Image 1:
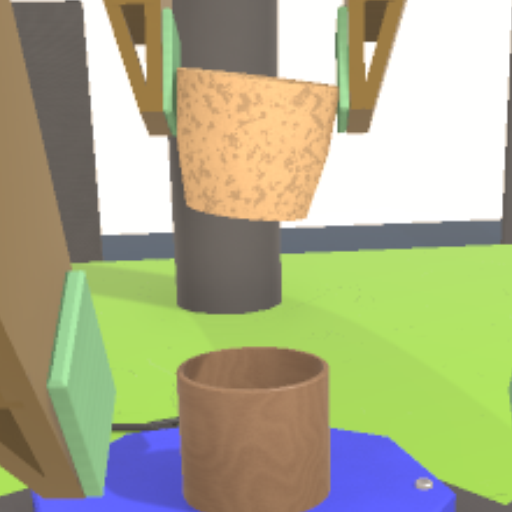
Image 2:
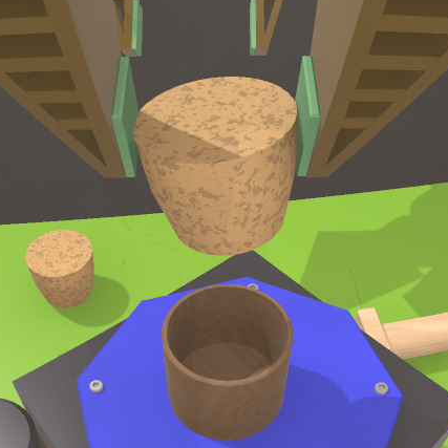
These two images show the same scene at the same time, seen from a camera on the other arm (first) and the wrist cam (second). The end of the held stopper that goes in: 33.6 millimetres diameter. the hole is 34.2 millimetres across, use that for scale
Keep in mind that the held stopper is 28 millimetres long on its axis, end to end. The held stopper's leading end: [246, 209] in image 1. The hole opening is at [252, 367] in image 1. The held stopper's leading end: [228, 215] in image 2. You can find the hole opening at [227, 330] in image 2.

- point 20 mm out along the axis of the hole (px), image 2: [228, 282]
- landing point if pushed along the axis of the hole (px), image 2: [227, 317]
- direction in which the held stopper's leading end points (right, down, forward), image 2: [0.13, 0.83, 0.54]

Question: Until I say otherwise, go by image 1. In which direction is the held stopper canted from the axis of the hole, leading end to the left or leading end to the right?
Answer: left

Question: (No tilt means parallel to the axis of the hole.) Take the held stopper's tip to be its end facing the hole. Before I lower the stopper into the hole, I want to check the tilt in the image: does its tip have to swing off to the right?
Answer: Yes
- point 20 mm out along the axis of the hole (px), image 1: [250, 285]
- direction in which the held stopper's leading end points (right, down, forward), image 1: [-0.11, 0.94, 0.33]

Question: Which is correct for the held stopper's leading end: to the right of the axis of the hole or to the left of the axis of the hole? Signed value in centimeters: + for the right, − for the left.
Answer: -0.02
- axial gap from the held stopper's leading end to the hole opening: 3.85 cm
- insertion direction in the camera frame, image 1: [0.01, 0.94, 0.34]

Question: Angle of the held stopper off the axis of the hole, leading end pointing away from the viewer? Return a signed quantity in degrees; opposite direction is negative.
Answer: -0.1

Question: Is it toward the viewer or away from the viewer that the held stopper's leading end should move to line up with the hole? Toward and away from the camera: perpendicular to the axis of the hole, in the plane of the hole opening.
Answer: away

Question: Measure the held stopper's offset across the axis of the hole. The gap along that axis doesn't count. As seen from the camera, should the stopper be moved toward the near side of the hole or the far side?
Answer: far
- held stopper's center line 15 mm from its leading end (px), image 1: [253, 141]
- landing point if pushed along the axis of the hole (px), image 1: [252, 373]
